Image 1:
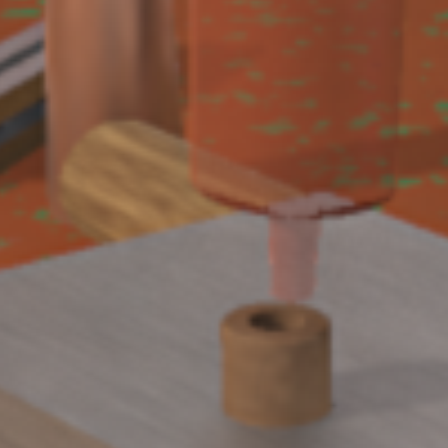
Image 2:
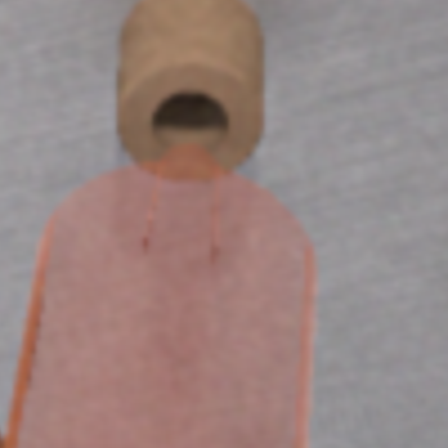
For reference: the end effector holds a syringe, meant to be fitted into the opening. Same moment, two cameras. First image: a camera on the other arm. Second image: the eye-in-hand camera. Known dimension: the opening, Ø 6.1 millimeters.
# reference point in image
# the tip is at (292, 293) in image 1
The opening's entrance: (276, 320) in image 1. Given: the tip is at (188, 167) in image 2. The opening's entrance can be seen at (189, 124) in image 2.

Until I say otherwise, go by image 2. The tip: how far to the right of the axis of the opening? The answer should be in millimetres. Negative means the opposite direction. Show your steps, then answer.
Tip at (188, 167), opening at (189, 124)
Gap along the axis ≈ 2.9 mm
Pushed straight in, it lands at (189, 144)
Its miss has a component of 0.4 px to the left
Scale that way ≈ 12.69 px/mm
Offset = 0.4 / 12.69 = 0.0 mm
Answer: 0.0
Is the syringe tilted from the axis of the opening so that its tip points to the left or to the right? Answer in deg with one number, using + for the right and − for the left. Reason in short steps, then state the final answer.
Tip at (188, 167)
20 mm back along its center line: (169, 341)
If it were straight, that would be at (186, 342)
The difference has a component of 17.1 px to the left
At about 13.73 px/mm, that's 17.1 / 13.73 = 1.2 mm
Its tail end leans asin(1.2 / 20) = 3° that way, so its tip points to the right
Answer: +3
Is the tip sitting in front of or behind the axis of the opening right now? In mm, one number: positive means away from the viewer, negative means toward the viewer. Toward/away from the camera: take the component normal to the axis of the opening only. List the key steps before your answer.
Image 2: tip at (188, 167), opening at (189, 124)
Image 1: tip at (292, 293), opening at (276, 320)
Let g be the gap along the axis, d the offset away from image 2's camera, and s the offset to the right in image 2
s ≈ 0.0 mm
In image 2 it looks 3.2 mm out along the axis: 0.59 g + 0.8 d = 3.2
In image 1 it looks 3.0 mm out along the axis: 0.93 g + 0.15 d + 0.34 s = 3.0
Solving: g = 2.9 mm, d = 1.8 mm
Answer: +1.8
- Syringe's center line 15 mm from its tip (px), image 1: (295, 161)
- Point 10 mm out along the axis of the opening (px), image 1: (275, 232)
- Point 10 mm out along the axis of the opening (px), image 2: (188, 206)
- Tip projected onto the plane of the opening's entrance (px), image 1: (293, 318)
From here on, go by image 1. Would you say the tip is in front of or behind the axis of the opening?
Behind
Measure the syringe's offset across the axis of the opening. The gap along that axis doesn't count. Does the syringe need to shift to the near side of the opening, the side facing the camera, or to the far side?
near
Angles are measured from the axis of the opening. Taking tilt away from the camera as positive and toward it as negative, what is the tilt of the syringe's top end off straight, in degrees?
-3°
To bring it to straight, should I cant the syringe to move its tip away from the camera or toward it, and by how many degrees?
Tip toward the camera, 3°
